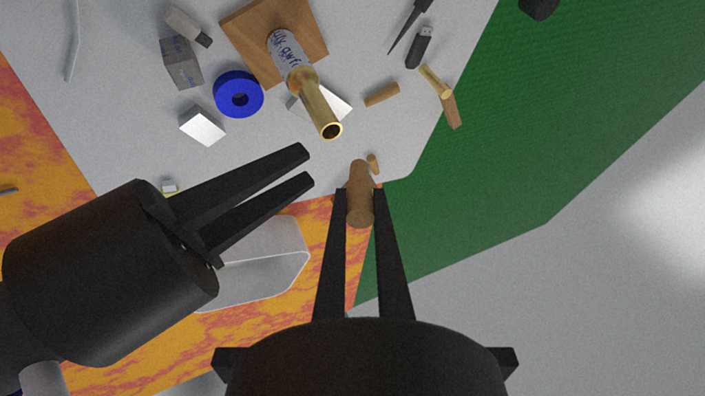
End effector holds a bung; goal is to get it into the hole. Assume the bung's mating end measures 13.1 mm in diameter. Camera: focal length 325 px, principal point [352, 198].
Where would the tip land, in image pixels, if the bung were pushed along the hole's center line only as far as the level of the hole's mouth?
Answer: [329, 116]
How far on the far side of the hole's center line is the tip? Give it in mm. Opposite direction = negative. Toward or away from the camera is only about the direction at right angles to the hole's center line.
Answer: -14
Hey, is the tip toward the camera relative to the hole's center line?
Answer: Yes
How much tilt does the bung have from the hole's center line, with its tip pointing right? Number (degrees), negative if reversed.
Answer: 17.1
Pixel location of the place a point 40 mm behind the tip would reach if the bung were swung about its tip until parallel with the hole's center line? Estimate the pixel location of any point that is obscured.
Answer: [391, 221]
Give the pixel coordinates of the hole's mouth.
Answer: [331, 131]
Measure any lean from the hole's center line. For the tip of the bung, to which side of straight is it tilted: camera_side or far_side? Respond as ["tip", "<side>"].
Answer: ["tip", "far_side"]
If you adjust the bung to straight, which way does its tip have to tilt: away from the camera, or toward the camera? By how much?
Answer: Toward the camera, 22.5 degrees
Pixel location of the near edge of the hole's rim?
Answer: [327, 125]
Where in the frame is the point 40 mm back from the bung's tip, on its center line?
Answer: [360, 215]
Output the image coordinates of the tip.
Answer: [358, 165]
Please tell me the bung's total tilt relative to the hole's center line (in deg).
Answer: 27.9°
